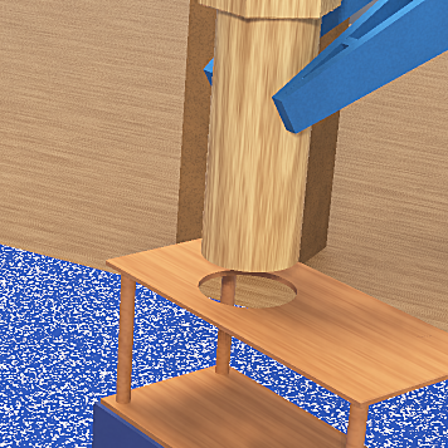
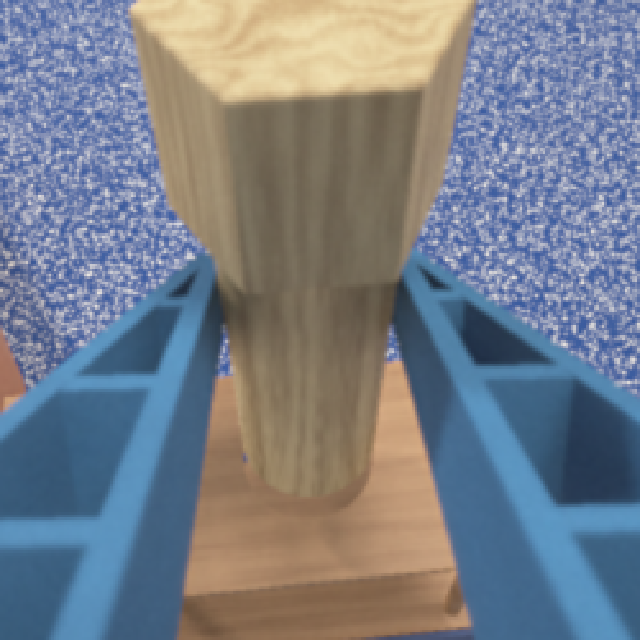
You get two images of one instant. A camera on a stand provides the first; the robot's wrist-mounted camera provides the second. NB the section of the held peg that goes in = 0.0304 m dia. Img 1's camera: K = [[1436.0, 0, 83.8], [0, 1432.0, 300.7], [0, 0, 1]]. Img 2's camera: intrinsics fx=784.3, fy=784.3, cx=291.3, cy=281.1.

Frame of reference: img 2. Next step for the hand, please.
It's lined up and straight, so slide it straight in.
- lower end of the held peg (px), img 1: [249, 253]
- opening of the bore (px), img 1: [247, 288]
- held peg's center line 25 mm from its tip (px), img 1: [255, 177]
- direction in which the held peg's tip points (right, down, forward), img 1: [-0.03, 0.92, 0.40]
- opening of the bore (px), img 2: [307, 456]
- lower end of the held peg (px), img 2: [308, 433]
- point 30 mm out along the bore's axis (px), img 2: [307, 393]
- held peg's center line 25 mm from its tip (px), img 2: [308, 376]
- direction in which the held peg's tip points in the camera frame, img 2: [0.02, 0.62, 0.79]
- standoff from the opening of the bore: 11.6 mm
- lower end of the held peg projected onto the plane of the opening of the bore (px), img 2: [308, 456]
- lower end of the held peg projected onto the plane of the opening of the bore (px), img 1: [247, 288]
